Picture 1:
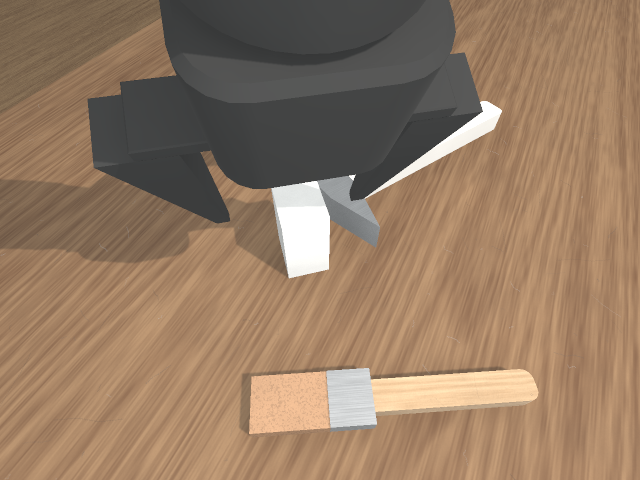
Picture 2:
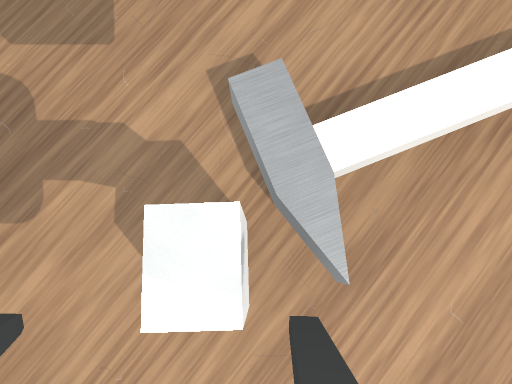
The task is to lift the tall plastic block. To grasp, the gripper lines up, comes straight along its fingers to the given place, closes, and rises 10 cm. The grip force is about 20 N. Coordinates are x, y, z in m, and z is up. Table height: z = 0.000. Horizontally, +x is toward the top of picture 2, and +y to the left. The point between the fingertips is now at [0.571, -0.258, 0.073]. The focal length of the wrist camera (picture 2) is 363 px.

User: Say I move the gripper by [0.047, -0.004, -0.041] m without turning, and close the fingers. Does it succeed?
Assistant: Yes
